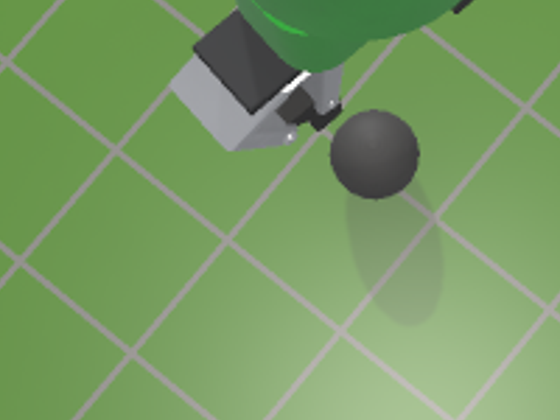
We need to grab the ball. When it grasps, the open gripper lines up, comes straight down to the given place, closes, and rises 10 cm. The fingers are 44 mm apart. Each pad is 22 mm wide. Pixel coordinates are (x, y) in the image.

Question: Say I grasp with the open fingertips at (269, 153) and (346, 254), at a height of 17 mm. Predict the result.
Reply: The fingers miss it, and close on air.
